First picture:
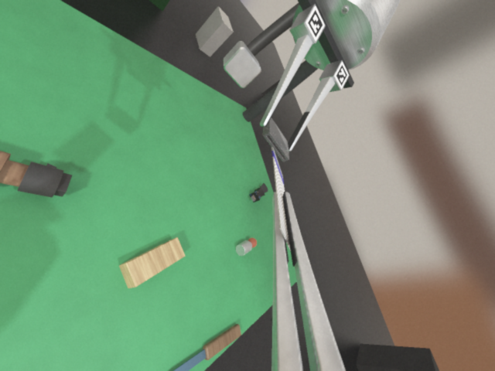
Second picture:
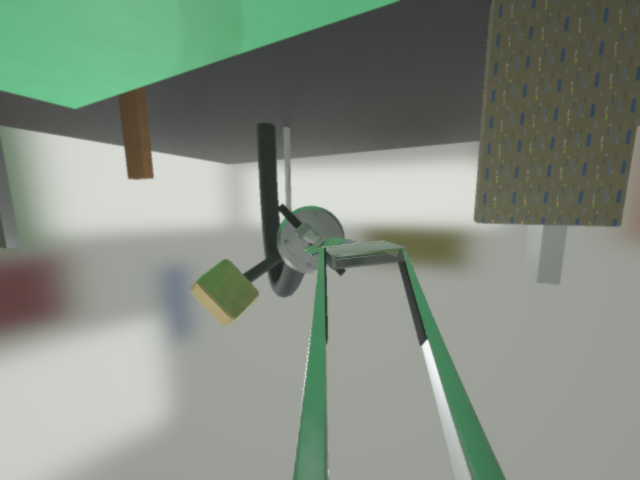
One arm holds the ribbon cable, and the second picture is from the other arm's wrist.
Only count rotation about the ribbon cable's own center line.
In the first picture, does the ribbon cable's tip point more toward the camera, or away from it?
Away

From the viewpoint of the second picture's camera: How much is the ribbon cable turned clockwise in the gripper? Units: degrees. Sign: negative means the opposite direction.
23

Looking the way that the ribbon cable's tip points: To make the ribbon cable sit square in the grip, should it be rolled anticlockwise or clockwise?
Clockwise

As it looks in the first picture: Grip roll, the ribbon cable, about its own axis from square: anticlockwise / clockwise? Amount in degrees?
Anticlockwise, 23°

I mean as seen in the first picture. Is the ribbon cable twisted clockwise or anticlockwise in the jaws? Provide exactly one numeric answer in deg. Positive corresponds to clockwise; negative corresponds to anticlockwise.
-23

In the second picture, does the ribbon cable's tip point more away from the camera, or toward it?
Toward
